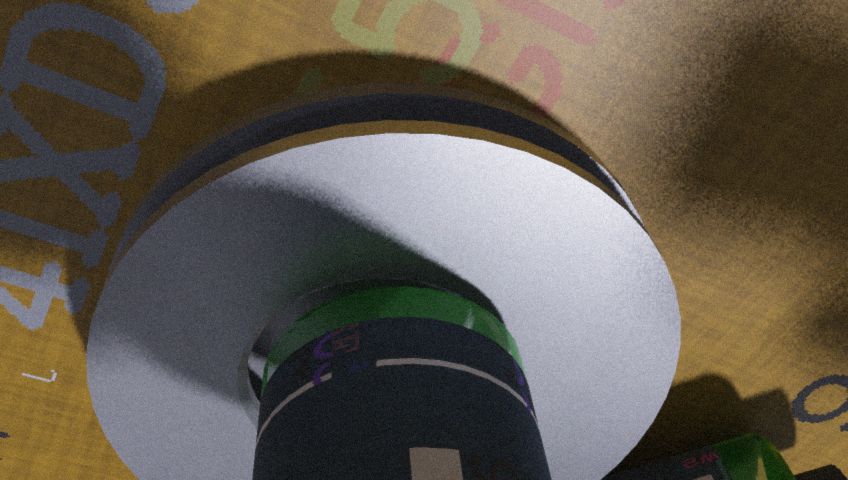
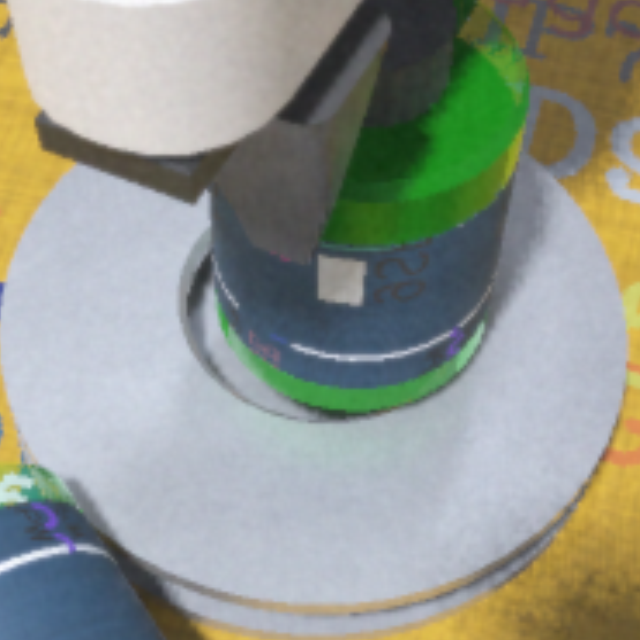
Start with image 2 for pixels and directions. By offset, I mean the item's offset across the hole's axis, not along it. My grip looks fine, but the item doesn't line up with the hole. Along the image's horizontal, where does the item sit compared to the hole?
To the right of it.
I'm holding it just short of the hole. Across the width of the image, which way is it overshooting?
To the right.
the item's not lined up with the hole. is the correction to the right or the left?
to the left
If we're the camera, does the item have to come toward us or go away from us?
away from us
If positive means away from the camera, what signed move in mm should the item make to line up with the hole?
+1.8 mm
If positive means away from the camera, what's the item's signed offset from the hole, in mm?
-1.8 mm
